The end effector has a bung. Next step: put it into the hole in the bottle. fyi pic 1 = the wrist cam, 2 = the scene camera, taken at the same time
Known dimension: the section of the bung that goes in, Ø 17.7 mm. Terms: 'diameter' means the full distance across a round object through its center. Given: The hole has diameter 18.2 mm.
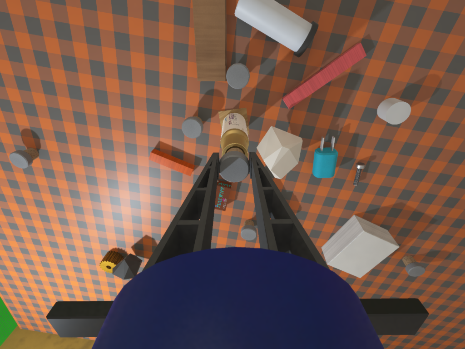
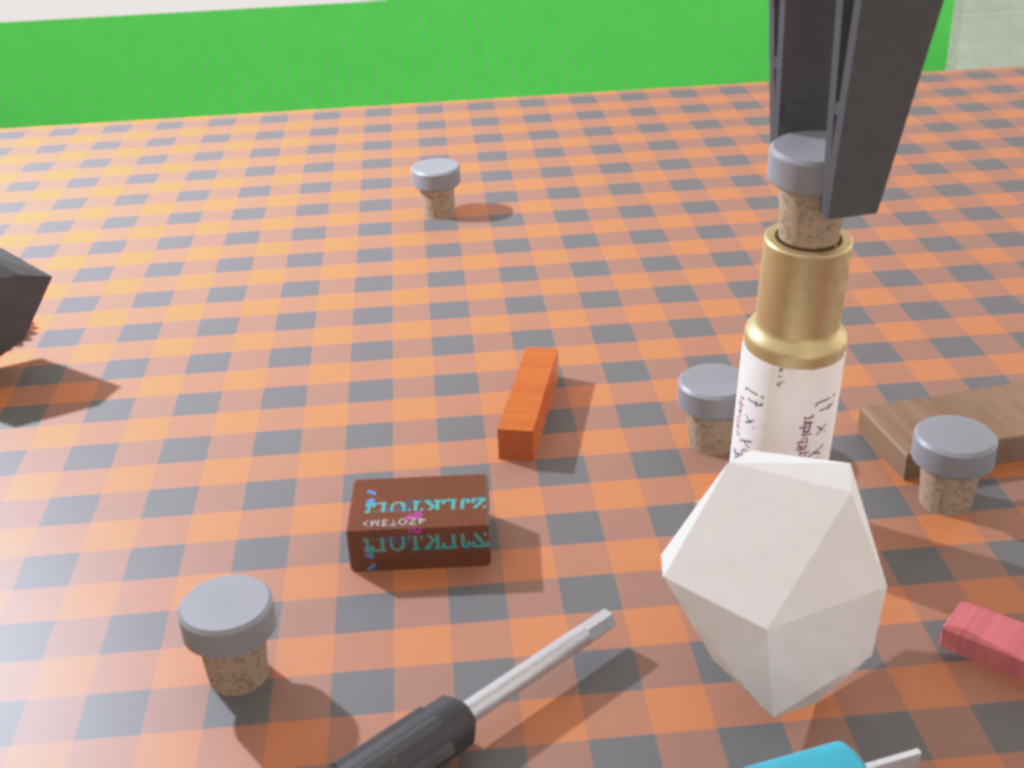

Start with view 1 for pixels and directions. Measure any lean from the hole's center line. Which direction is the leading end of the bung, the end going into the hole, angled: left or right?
right
